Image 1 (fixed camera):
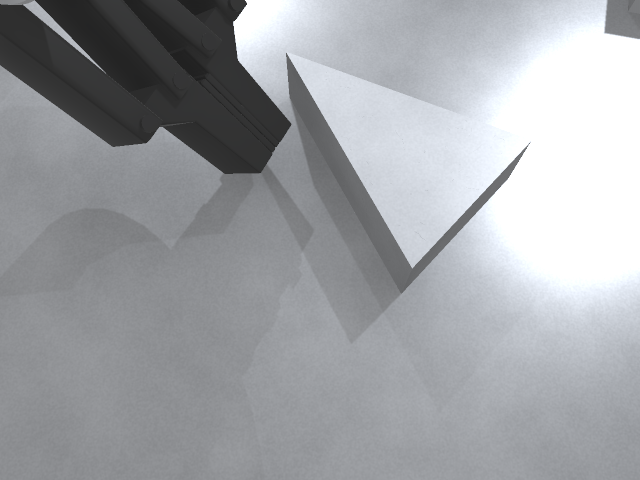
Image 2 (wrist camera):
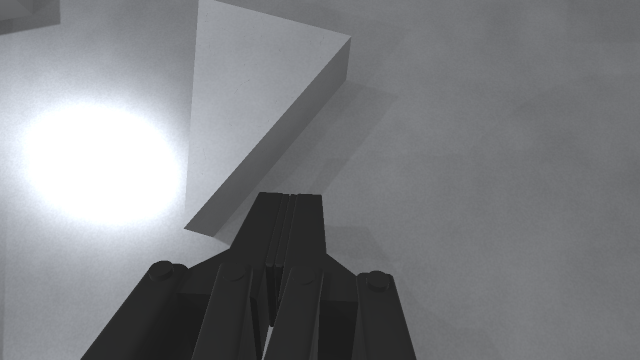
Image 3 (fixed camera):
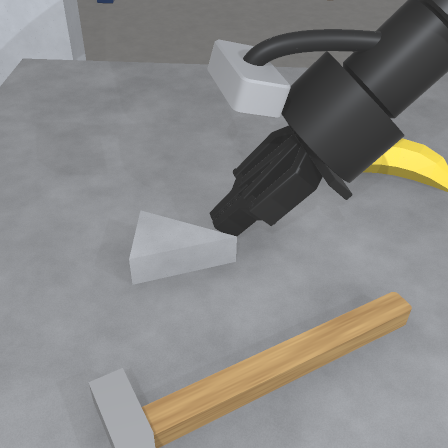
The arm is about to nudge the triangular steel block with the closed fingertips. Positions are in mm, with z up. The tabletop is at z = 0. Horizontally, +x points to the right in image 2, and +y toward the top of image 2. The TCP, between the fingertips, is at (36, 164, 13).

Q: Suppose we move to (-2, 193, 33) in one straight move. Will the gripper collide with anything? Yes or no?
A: Yes
